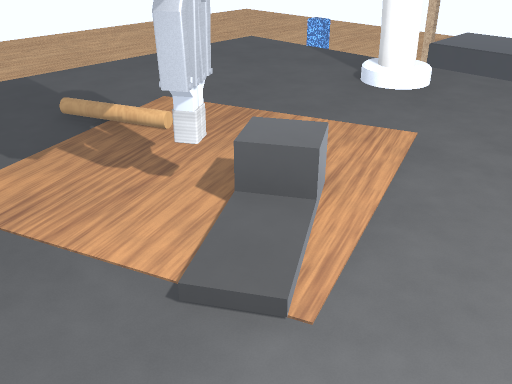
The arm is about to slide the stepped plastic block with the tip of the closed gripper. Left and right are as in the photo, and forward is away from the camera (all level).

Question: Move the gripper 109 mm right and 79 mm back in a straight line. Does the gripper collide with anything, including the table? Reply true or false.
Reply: true
